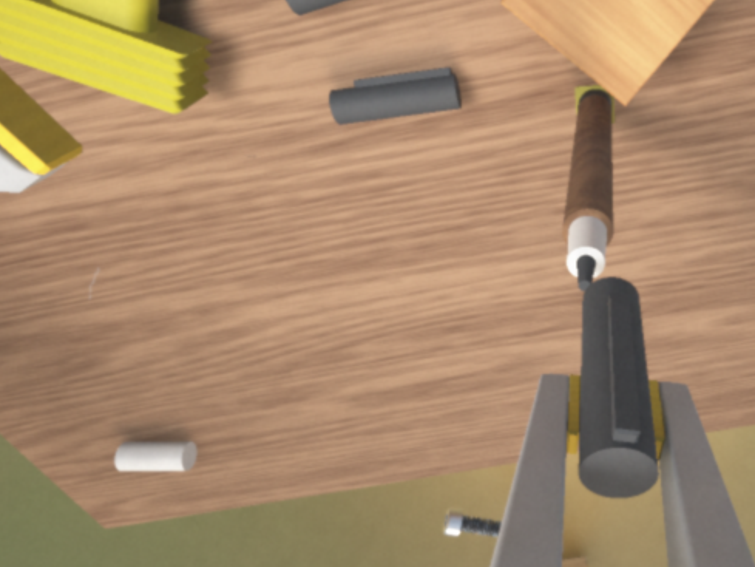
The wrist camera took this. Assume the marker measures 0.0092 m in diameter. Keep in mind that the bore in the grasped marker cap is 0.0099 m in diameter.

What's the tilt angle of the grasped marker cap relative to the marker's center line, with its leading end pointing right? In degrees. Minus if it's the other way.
-1

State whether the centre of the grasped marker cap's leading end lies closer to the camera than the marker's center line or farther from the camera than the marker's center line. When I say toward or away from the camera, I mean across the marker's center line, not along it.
farther

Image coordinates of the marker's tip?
(584, 286)

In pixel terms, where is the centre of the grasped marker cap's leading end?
(610, 299)

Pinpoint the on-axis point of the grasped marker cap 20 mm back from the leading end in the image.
(613, 363)

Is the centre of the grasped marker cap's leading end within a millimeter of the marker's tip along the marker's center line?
yes

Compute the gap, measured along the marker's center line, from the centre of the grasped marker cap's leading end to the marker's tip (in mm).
0.6

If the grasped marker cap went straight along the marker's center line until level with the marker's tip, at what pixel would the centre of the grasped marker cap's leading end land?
(610, 297)
